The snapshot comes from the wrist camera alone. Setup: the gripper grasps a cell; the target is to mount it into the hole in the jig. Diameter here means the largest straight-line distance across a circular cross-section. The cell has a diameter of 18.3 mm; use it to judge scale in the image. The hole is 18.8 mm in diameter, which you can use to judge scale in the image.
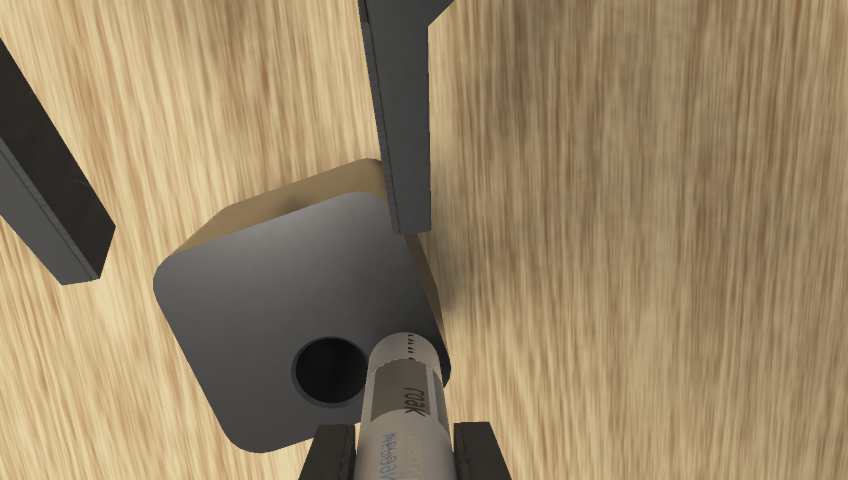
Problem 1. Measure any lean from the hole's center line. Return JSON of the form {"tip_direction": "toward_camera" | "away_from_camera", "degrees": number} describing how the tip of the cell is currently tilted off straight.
{"tip_direction": "away_from_camera", "degrees": 5}

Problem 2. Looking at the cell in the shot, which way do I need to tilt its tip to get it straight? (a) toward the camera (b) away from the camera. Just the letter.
a

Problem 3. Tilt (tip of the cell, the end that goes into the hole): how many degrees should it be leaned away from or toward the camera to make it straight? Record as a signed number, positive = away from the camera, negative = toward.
-5°

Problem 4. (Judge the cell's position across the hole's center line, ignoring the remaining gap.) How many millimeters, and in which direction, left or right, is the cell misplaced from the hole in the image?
18.4 mm, right

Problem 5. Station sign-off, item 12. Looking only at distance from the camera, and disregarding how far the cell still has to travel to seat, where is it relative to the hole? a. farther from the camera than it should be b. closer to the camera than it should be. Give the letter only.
b

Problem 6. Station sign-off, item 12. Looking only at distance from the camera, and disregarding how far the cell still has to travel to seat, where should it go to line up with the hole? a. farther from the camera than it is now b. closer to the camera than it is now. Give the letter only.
a

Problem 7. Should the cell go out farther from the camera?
Yes
